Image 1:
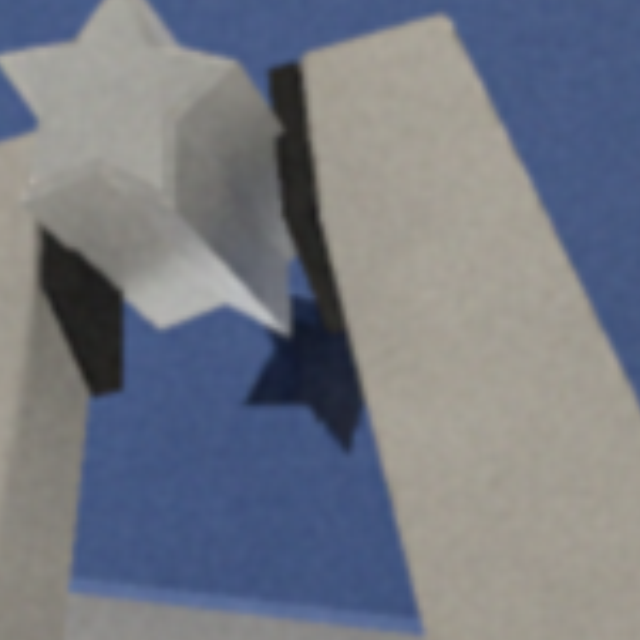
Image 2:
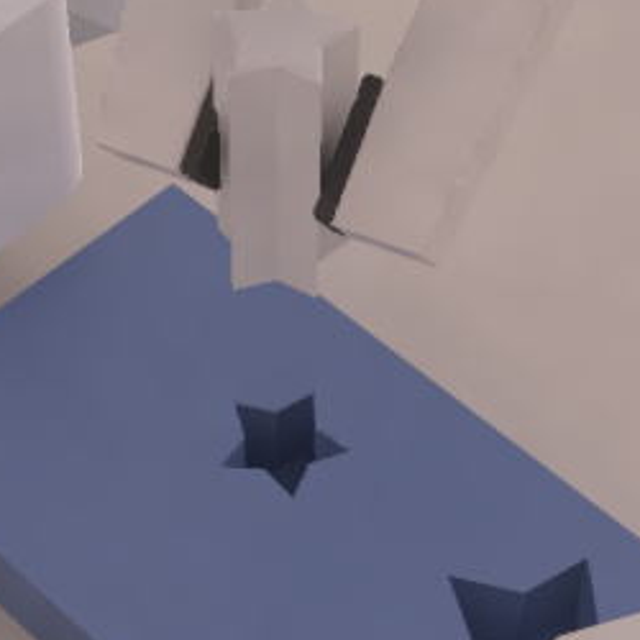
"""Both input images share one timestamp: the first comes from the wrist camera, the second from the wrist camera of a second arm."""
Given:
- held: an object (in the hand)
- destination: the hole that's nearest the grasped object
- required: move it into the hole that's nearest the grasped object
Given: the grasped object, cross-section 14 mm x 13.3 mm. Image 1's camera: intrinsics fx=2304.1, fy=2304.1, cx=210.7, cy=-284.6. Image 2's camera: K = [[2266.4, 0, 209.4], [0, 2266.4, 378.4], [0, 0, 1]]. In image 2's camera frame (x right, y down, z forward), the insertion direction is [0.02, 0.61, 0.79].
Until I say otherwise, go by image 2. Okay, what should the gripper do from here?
Roll the object 20° clockwise, as seen from its rear end. Then slide it straight in.
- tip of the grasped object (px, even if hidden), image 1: x=234, y=243
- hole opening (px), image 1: x=327, y=352
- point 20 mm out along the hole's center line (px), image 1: x=275, y=291
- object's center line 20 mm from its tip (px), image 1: x=159, y=156
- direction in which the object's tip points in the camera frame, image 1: [0.23, 0.45, 0.86]
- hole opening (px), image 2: x=281, y=440
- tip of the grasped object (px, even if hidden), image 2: x=281, y=253
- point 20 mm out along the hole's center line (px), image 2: x=282, y=331
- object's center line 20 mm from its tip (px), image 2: x=282, y=118
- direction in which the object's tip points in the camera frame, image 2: [0.02, 0.61, 0.79]
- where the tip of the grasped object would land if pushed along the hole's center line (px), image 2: x=280, y=441
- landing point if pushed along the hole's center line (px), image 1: x=327, y=350
